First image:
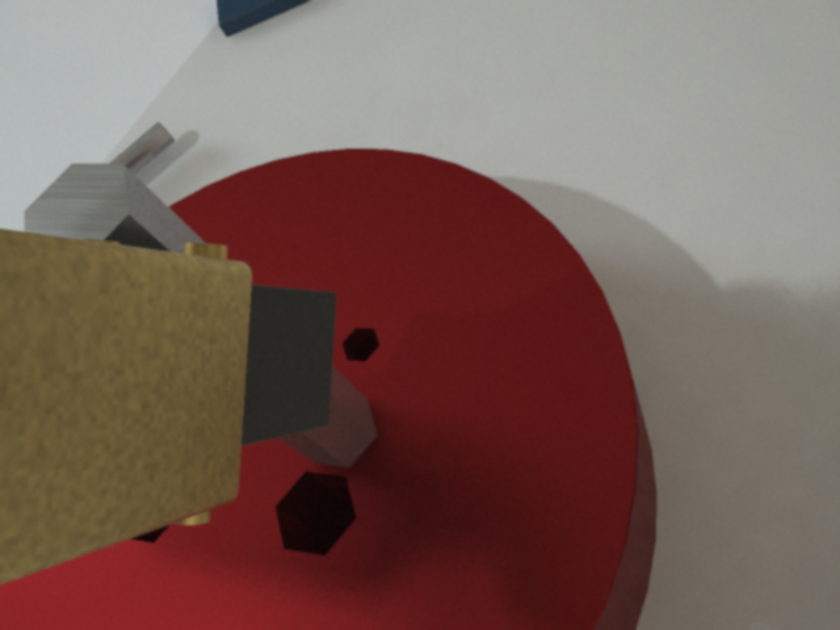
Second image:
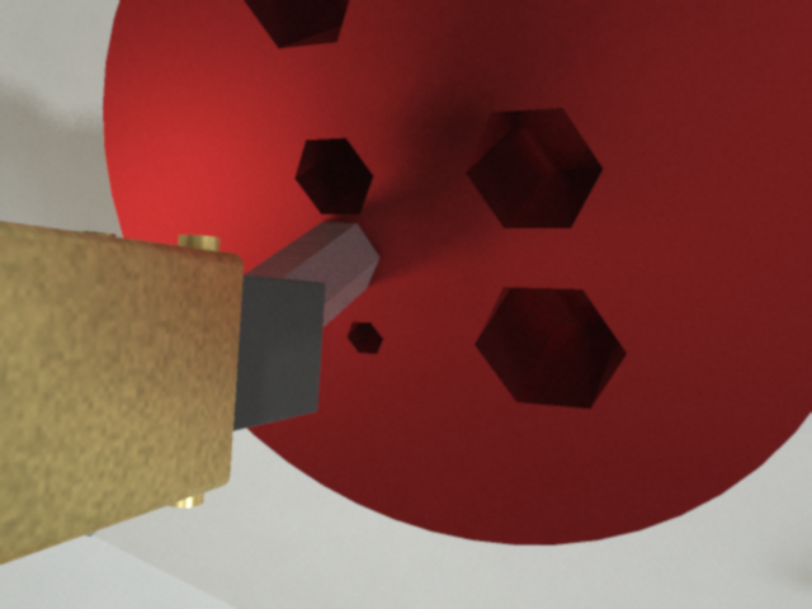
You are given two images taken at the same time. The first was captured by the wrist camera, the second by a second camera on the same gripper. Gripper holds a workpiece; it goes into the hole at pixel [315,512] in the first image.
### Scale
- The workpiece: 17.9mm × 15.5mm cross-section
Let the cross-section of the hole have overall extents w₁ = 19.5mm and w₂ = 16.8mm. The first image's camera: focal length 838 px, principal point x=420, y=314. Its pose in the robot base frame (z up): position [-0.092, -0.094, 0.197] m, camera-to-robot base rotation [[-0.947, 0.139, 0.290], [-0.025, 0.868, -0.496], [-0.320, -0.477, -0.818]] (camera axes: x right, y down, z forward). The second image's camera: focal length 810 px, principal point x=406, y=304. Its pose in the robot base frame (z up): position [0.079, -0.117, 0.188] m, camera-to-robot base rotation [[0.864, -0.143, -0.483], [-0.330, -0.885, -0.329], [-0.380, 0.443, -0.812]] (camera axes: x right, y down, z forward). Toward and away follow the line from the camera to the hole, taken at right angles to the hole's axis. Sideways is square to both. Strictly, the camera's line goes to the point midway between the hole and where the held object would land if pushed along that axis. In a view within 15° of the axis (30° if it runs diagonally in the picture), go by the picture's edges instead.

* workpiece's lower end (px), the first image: x=340, y=430
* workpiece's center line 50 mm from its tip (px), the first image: x=220, y=332
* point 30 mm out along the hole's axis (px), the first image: x=244, y=464
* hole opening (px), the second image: x=333, y=177
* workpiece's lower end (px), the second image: x=343, y=255
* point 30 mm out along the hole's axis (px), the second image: x=259, y=228
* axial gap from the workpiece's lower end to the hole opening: 0.5 mm
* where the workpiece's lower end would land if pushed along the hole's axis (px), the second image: x=344, y=254
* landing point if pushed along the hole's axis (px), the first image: x=341, y=431

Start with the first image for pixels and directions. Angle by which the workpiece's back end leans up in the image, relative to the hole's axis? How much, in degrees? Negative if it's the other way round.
-2

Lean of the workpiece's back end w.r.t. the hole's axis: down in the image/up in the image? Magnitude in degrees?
down, 2 degrees

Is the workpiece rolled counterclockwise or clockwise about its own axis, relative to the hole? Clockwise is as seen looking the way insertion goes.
clockwise

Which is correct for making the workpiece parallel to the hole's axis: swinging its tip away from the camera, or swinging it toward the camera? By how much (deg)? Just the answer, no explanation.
toward, 2 degrees

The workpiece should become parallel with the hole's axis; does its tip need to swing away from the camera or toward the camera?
toward
